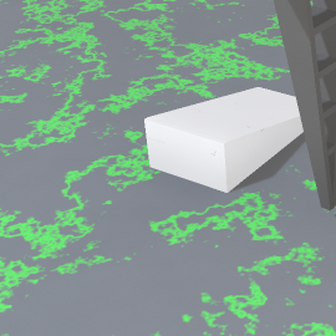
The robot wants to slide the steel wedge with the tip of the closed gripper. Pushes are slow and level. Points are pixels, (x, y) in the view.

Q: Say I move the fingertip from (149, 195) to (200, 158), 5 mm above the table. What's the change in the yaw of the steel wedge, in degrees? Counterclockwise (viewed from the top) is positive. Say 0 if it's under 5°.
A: 0
